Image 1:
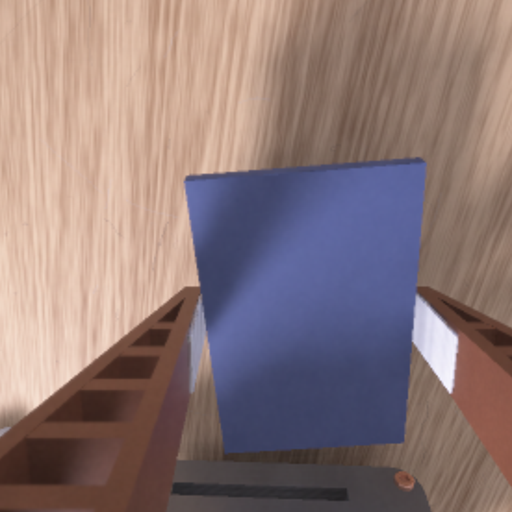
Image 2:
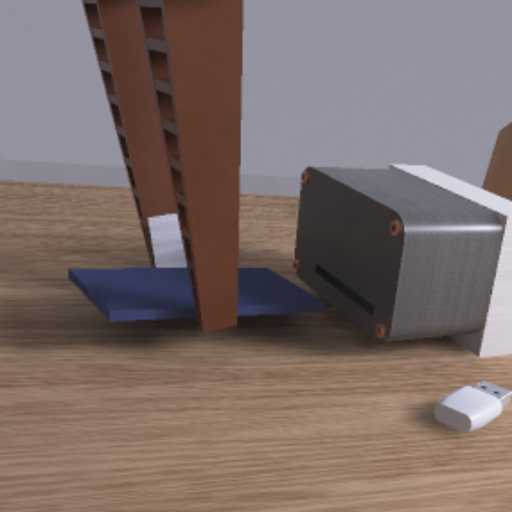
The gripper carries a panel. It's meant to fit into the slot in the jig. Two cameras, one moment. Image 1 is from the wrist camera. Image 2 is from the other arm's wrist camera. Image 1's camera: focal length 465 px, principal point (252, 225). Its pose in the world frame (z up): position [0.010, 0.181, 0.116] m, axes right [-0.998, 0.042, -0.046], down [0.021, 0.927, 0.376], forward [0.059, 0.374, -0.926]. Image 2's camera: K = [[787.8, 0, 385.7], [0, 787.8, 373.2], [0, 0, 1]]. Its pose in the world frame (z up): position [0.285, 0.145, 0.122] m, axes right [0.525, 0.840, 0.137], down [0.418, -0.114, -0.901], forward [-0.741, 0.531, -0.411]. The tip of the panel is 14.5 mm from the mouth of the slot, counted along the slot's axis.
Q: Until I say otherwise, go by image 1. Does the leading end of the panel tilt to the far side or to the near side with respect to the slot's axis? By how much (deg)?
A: 3° to the far side
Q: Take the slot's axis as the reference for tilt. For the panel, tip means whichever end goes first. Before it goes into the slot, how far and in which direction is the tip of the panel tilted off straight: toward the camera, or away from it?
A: 3° away from the camera
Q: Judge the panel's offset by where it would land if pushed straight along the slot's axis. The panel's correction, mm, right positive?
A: -15.5 mm
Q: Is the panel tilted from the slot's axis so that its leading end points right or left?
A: Right
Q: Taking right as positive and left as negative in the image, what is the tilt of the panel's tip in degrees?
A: 4°
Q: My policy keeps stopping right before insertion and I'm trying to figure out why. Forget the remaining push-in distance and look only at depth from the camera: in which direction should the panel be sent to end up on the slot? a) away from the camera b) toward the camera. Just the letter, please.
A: b
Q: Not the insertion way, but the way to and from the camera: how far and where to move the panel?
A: 5.7 mm closer to the camera
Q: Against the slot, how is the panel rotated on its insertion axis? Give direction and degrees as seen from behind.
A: Anticlockwise 3°
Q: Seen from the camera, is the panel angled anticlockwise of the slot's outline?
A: Yes
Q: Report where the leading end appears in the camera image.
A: (313, 443)
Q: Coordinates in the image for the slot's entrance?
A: (259, 491)
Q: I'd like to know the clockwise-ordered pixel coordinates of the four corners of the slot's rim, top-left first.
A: (173, 482), (347, 488), (349, 501), (170, 494)
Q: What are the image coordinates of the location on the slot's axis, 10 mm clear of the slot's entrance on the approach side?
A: (259, 467)
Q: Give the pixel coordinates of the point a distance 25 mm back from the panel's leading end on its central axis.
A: (310, 378)
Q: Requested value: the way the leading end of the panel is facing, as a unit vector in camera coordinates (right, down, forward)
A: [0.08, 0.90, 0.42]
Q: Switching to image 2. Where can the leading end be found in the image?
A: (294, 288)
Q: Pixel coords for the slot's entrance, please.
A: (343, 288)
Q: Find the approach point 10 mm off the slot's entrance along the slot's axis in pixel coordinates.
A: (321, 289)
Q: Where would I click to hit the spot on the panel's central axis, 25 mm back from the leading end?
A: (240, 289)
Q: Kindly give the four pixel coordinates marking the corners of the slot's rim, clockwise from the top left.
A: (316, 263), (374, 306), (373, 316), (315, 272)
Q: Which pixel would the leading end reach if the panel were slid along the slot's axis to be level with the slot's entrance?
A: (325, 286)
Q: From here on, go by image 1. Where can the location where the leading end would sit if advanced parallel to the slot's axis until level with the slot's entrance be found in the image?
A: (311, 478)
